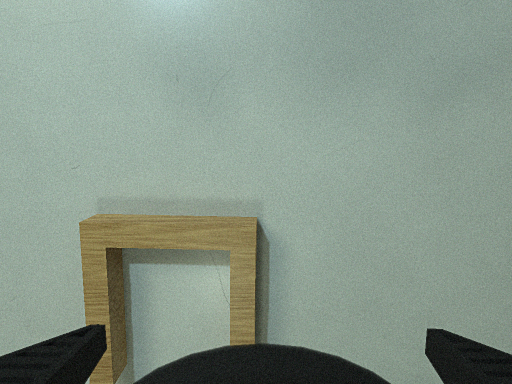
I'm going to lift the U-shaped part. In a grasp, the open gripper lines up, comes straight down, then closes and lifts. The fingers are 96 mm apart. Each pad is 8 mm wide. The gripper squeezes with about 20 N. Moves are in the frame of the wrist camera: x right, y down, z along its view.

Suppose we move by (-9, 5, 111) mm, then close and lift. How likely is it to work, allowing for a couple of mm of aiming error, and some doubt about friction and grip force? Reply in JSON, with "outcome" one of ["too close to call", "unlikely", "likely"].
{"outcome": "too close to call"}
